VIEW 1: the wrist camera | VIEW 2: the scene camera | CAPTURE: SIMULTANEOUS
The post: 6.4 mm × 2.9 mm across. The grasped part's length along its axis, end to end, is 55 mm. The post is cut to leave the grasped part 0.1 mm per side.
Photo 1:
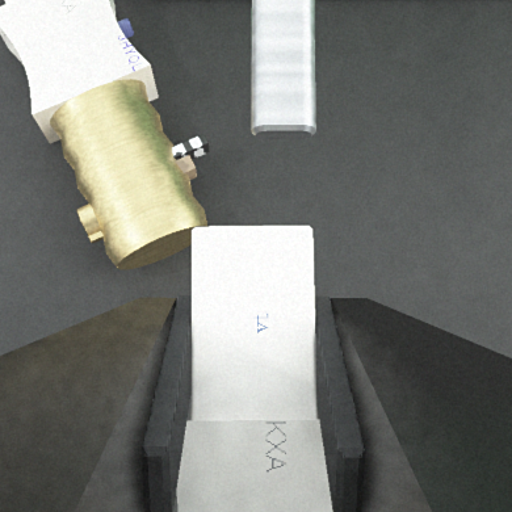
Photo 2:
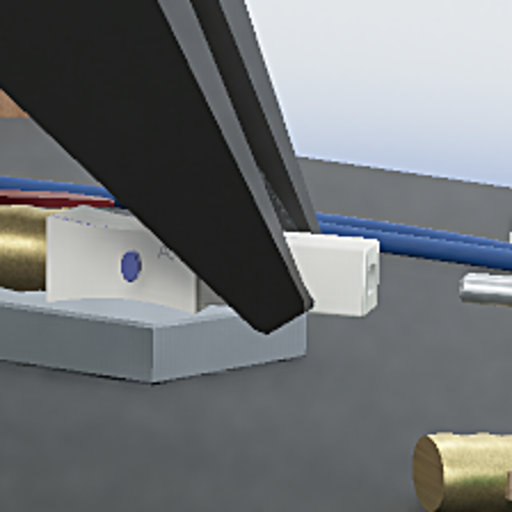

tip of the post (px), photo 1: (283, 135)
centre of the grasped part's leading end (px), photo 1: (252, 237)
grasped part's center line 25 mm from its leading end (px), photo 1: (255, 505)
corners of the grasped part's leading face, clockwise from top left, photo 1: (191, 226), (312, 224), (307, 247), (197, 249)
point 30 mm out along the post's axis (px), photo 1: (285, 443)
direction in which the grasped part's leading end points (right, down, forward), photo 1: [-0.01, -0.98, 0.21]
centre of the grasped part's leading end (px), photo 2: (371, 278)
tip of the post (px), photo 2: (462, 287)
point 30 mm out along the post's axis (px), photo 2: (189, 263)
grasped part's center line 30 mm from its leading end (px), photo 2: (99, 255)
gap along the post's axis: 10.4 mm
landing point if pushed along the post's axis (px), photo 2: (465, 286)
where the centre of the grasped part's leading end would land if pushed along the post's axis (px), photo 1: (252, 136)
